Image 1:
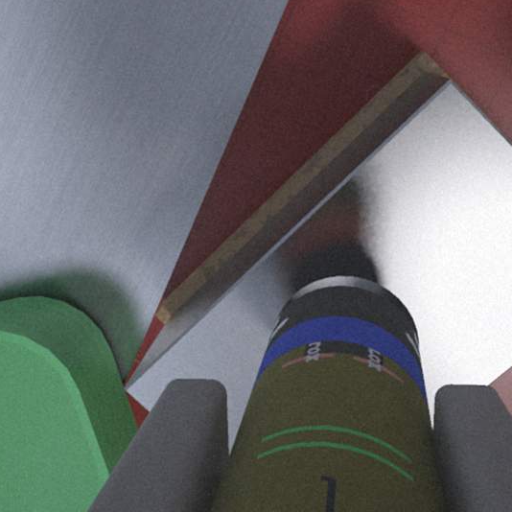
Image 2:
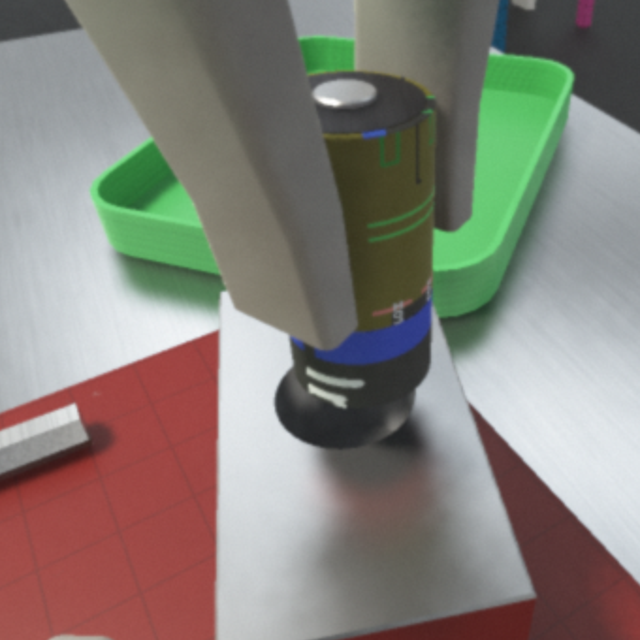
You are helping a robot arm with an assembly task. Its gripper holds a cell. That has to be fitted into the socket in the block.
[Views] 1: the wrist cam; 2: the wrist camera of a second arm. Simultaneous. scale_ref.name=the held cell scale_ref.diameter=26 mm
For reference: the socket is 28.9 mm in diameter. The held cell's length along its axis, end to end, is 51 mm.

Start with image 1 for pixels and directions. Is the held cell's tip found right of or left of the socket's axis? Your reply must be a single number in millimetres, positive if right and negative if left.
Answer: -0.3
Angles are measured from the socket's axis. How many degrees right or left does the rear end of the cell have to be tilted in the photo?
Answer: 3° right.
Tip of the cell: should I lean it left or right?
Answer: Left.
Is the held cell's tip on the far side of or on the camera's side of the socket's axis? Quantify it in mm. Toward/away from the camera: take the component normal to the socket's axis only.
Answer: 5.3 mm to the camera's side
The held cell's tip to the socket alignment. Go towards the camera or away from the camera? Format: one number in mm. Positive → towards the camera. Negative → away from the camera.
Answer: -5.3
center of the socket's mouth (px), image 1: [345, 345]
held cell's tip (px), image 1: [343, 354]
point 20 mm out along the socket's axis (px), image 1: [345, 414]
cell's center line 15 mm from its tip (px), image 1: [338, 413]
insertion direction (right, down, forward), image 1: [0.06, -0.18, 0.98]
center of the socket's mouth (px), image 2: [345, 393]
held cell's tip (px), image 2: [362, 360]
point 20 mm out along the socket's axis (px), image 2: [335, 319]
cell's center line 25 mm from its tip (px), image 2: [355, 248]
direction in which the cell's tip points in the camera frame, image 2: [-0.01, 0.77, 0.64]
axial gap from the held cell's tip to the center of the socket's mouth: 11.8 mm
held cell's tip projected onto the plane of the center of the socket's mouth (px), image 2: [367, 402]
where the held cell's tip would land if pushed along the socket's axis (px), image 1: [343, 320]
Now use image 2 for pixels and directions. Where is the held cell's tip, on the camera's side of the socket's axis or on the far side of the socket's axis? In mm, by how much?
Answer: 3.2 mm to the camera's side
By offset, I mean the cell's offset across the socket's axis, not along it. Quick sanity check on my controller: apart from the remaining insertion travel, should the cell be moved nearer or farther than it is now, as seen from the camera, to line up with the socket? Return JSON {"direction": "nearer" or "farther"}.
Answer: {"direction": "farther"}
